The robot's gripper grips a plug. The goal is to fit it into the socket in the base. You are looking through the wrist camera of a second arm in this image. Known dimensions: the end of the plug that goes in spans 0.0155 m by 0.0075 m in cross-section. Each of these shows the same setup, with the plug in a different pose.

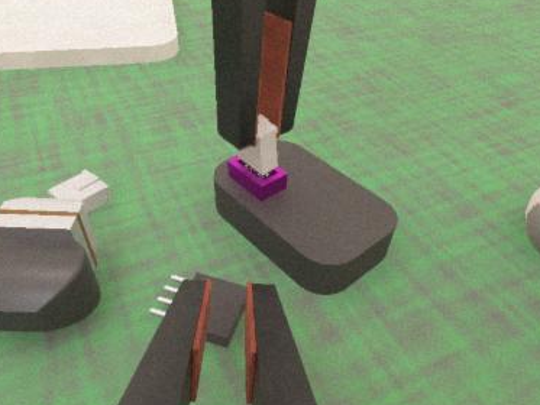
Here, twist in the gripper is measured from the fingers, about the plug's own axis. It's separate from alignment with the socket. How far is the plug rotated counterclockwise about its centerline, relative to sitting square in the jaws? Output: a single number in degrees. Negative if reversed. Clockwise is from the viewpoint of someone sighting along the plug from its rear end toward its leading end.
0
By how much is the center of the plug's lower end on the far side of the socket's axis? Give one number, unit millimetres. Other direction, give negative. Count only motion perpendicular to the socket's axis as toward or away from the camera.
0

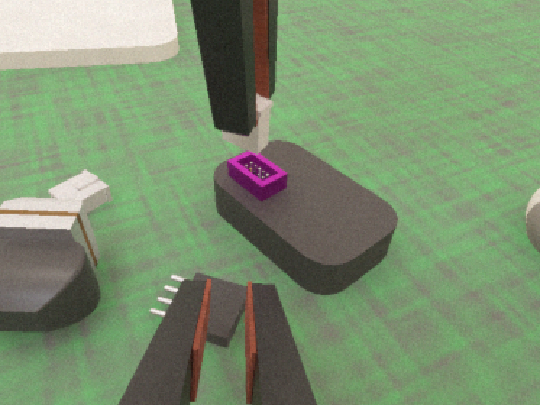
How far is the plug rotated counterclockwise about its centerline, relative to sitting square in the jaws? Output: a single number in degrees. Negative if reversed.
-12
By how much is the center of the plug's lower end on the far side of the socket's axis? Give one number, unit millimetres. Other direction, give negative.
-1

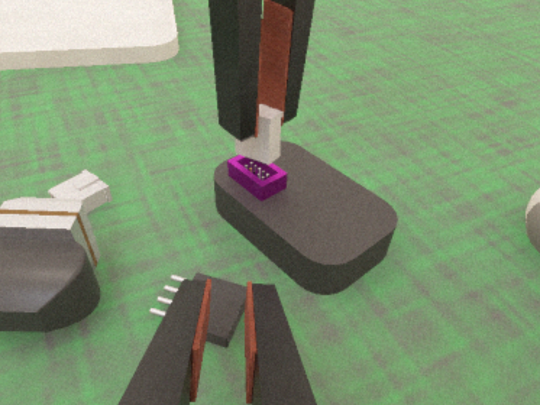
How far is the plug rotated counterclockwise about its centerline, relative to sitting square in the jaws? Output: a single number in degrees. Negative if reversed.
15
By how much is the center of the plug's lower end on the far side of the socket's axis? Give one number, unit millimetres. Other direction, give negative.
0

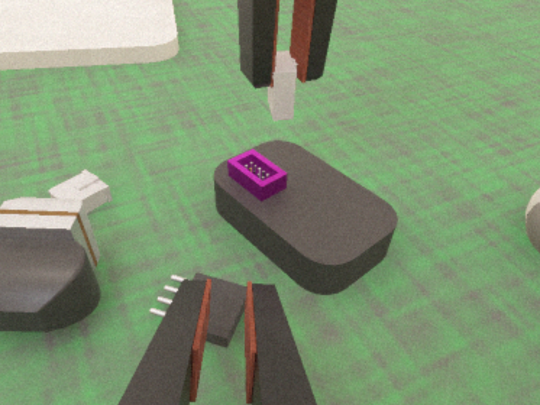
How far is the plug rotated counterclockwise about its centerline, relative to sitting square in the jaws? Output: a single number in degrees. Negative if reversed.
-15
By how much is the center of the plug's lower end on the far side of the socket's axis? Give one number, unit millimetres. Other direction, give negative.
10

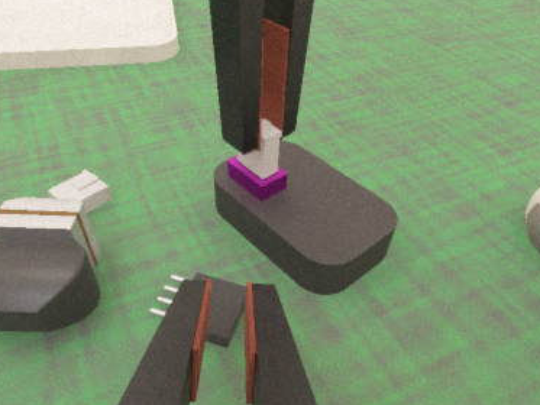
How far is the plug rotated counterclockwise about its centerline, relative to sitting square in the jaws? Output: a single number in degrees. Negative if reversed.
0
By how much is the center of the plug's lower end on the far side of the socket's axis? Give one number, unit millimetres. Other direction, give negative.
0

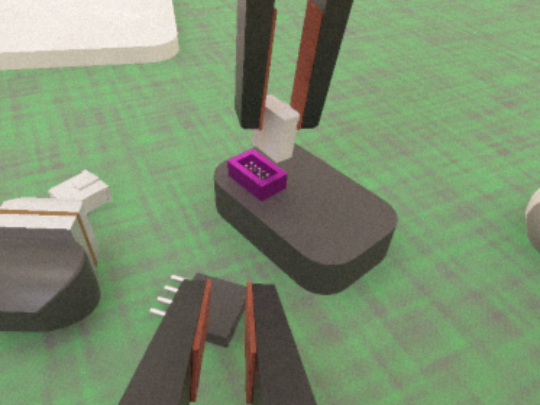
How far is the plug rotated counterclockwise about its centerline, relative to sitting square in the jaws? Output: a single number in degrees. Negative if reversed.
26
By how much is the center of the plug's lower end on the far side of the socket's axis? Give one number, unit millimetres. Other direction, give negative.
3

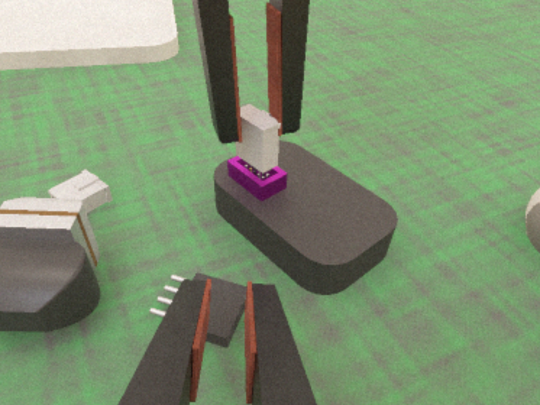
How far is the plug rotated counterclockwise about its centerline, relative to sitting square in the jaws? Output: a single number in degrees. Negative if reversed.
26
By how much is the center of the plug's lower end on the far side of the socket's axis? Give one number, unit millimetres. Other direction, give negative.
-3

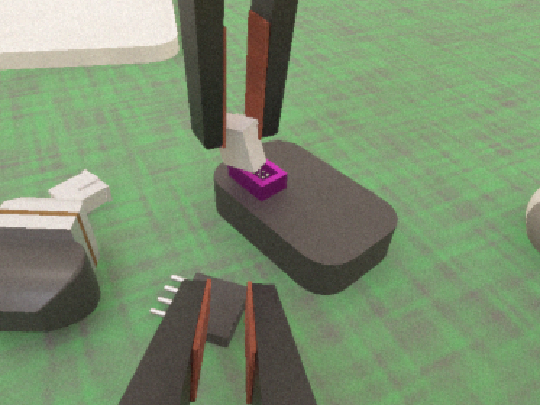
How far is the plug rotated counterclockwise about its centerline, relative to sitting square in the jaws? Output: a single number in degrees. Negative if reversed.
24
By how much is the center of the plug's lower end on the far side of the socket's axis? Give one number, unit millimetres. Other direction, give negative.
-3
